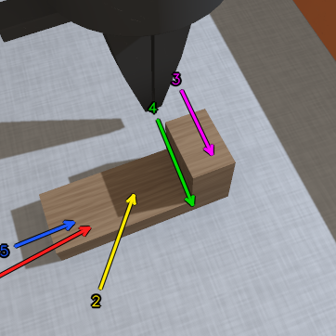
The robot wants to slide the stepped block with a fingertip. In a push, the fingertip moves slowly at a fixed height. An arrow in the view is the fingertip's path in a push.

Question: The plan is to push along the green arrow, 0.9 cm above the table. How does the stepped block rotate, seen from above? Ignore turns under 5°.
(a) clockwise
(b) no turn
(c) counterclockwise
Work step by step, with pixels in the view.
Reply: The push goes from (157, 120) to (192, 204).
In the view, it goes mostly down.
The center of mass is at (156, 182).
The push's line passes right of the center of mass.
Pushing down, right of the center of mass, turns it clockwise.
Answer: a
